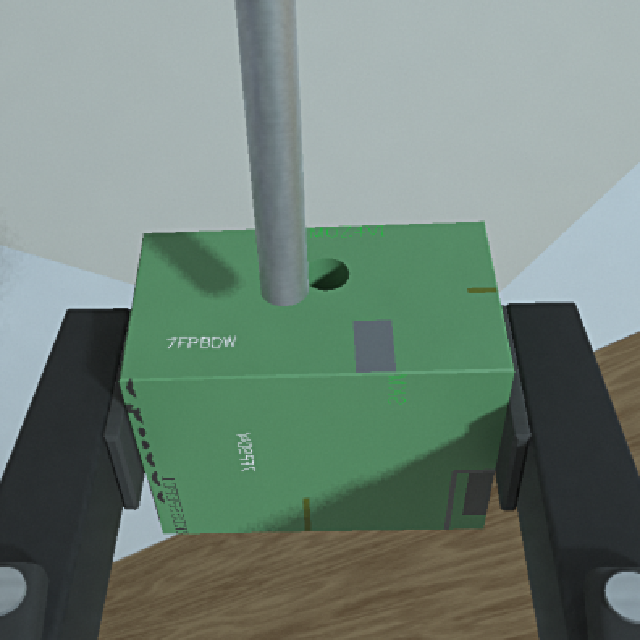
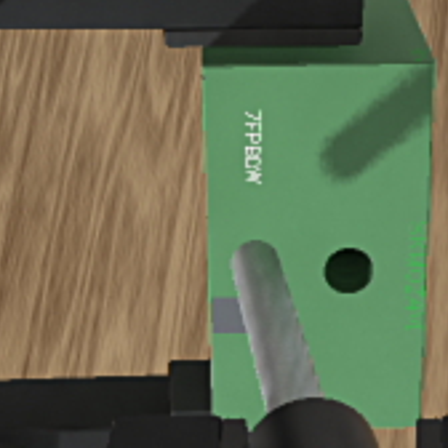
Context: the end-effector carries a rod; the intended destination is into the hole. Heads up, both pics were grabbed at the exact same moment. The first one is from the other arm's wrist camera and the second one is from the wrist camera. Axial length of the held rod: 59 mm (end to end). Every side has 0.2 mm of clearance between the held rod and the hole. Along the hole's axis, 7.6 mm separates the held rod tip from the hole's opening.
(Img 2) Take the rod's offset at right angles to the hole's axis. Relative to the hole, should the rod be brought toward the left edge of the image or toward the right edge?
It should be brought toward the right edge.
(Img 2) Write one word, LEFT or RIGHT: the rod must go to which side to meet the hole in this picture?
RIGHT
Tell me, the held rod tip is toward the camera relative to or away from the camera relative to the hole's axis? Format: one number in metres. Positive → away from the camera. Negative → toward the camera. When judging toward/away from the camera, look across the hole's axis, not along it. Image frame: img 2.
-0.005
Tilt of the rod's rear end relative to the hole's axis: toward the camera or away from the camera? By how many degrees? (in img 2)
Away, 1°
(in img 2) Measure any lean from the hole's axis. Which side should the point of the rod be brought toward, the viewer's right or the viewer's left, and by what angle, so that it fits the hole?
The viewer's right, 5°
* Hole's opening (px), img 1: (326, 274)
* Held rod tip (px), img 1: (284, 290)
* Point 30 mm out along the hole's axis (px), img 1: (319, 33)
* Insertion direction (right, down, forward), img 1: [0.06, 0.68, 0.73]
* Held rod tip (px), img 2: (254, 263)
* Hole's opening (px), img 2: (348, 271)
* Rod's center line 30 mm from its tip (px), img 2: (294, 403)
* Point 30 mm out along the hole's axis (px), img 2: (373, 405)
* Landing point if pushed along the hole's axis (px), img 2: (253, 234)
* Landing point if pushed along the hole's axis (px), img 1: (288, 340)
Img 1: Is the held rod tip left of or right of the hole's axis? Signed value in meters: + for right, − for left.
-0.004
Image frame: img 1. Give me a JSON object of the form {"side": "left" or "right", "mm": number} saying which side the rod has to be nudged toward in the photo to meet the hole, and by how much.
{"side": "right", "mm": 4}
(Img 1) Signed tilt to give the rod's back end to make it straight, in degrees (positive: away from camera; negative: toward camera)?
-5°
